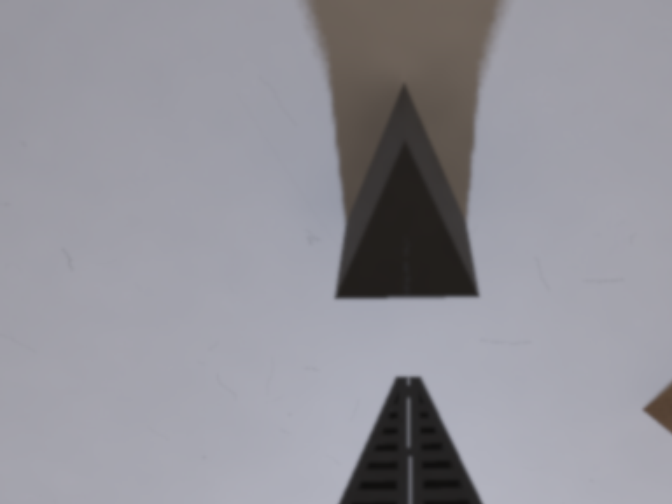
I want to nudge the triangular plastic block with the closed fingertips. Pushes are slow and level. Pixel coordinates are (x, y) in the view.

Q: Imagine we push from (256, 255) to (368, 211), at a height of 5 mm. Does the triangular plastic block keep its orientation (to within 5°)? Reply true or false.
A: false
